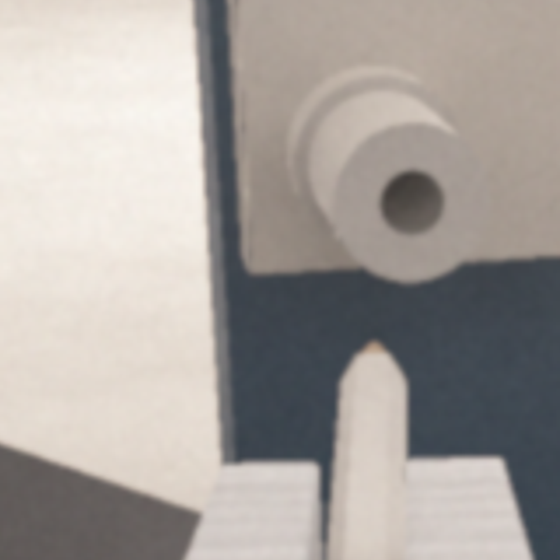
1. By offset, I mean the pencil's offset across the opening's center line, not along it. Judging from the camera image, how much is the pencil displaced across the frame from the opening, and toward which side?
6.0 mm toward the left
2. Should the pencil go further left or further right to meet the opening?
right
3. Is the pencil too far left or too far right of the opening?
left
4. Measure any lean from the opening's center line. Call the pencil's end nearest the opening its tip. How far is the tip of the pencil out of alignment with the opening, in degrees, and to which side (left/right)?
9 degrees, right
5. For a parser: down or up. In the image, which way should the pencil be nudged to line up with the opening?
up
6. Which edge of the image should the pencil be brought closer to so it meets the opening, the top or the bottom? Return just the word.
top
